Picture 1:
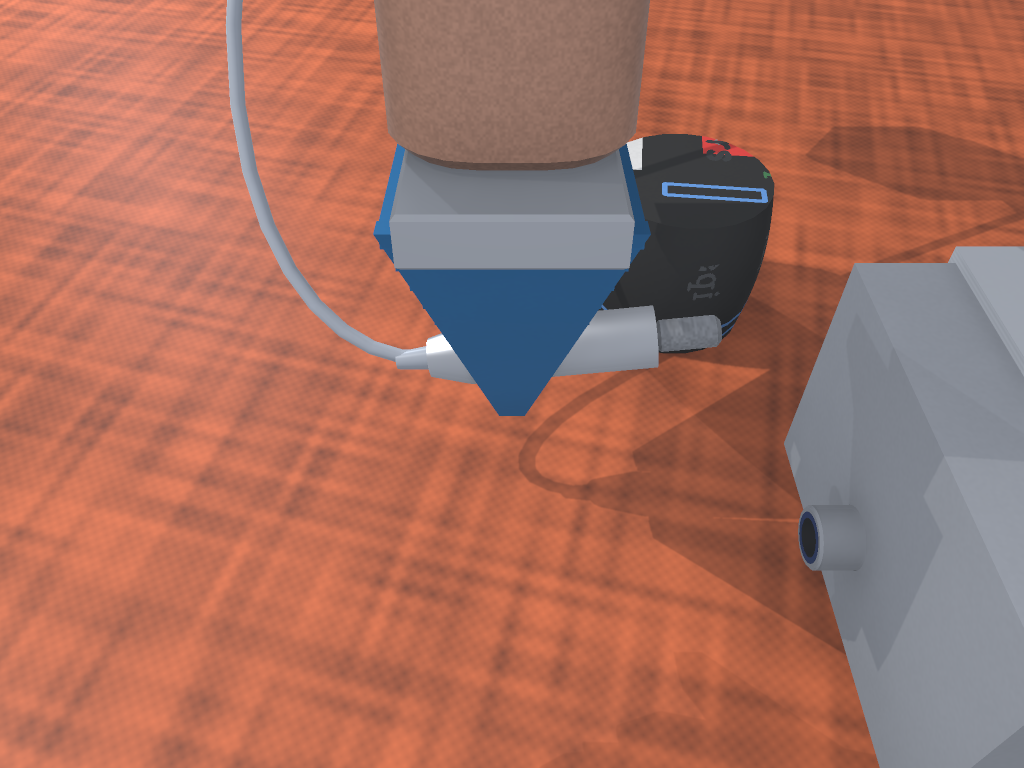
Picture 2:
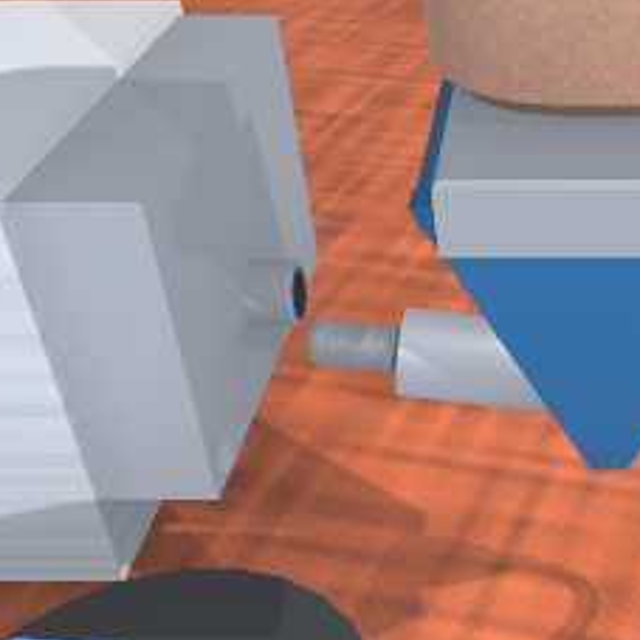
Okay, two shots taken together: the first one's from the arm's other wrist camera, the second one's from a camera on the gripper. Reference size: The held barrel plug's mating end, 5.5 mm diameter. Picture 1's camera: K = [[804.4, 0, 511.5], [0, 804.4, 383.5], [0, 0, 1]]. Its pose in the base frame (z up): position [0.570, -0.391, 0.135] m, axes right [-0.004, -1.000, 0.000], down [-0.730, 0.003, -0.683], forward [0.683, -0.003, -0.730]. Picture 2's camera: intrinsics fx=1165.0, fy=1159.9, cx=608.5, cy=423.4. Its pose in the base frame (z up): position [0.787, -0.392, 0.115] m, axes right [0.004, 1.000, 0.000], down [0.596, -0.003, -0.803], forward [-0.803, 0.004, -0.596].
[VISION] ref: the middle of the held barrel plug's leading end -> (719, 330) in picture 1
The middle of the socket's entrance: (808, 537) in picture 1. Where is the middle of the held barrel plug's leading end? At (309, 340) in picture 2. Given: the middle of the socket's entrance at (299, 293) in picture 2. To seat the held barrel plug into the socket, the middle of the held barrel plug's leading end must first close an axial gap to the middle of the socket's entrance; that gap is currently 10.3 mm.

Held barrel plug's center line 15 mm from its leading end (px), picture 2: (436, 354)
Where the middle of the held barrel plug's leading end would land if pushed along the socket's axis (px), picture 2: (222, 340)
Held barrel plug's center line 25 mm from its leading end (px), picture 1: (573, 344)

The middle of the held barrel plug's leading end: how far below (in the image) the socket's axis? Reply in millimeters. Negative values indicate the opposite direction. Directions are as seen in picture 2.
6

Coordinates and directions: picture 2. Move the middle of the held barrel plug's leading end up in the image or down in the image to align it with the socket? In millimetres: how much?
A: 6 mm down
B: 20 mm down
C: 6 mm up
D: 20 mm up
C

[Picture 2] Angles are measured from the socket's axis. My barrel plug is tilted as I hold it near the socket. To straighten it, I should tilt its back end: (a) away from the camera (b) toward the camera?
b
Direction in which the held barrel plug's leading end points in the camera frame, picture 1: [0.99, -0.09, -0.10]

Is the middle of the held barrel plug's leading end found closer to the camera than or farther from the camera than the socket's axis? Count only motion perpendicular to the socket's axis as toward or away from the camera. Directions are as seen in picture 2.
Closer

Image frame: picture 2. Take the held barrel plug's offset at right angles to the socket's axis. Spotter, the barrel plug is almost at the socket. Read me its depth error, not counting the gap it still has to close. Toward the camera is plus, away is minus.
+35 mm
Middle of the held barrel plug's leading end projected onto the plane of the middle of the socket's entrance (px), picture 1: (780, 330)
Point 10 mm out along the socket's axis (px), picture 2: (366, 293)
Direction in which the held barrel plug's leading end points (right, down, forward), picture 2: [-0.99, -0.11, -0.08]

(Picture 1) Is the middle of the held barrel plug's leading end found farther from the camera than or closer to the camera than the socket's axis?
Farther
